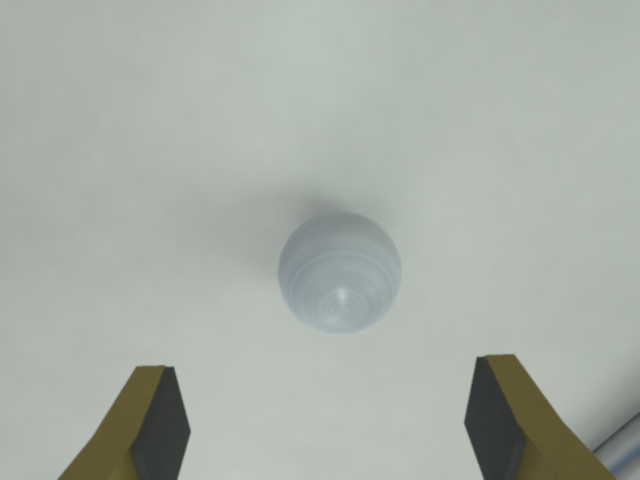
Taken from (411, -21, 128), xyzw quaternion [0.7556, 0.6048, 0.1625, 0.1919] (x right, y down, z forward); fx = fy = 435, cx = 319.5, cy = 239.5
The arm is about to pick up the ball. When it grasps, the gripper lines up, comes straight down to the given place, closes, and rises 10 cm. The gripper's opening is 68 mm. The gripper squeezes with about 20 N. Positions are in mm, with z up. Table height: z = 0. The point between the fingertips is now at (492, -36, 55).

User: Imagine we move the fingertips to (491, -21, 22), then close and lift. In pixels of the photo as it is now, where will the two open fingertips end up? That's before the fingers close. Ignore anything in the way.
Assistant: (258, 301) and (484, 294)

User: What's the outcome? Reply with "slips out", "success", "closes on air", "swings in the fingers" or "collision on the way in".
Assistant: success

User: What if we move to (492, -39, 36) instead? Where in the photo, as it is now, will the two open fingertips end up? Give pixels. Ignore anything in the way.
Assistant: (191, 344) and (435, 337)

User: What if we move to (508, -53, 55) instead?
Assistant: (146, 452) and (407, 444)

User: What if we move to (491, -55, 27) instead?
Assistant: (149, 330) and (377, 323)

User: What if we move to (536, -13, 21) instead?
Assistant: (317, 395) and (511, 388)
